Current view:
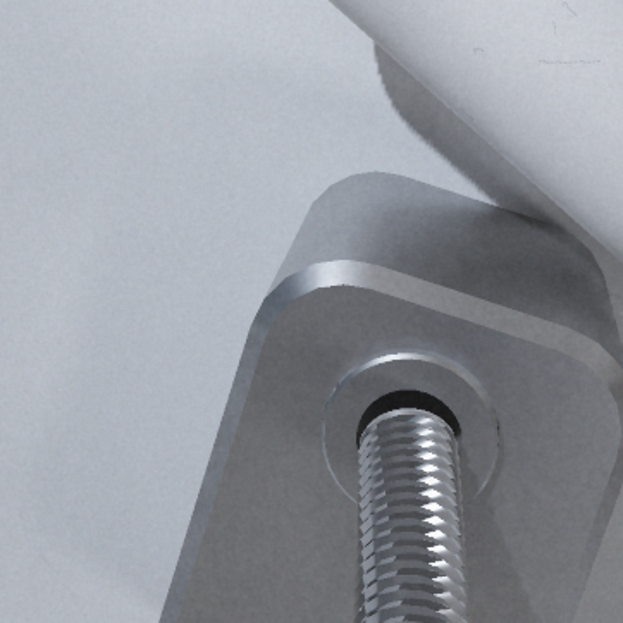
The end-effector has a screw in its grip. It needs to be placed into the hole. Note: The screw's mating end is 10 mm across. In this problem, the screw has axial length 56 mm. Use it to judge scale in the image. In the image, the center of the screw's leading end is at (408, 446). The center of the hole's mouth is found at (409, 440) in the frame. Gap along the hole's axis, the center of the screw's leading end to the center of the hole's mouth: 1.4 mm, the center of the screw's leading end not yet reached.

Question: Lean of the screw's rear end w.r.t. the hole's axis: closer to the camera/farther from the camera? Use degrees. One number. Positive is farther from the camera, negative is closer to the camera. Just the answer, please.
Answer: 14
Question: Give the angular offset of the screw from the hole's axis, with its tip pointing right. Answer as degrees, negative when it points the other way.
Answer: -6
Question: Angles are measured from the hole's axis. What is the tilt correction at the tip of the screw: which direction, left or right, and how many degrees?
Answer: Right, 6°
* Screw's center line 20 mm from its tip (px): (411, 608)
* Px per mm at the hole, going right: 10.0
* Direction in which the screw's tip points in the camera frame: [0.00, -0.38, 0.93]
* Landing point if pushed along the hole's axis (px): (408, 439)
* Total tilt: 16°
